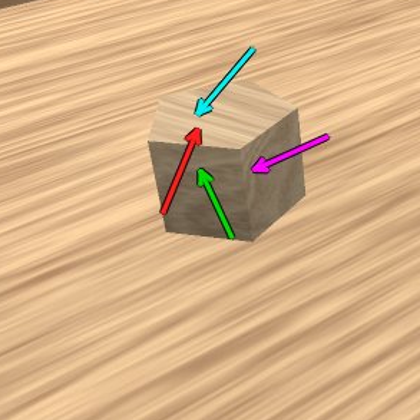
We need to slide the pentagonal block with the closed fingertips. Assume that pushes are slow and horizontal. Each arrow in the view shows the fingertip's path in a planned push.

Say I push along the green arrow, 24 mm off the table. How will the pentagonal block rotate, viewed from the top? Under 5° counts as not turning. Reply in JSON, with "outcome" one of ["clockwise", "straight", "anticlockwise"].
{"outcome": "clockwise"}
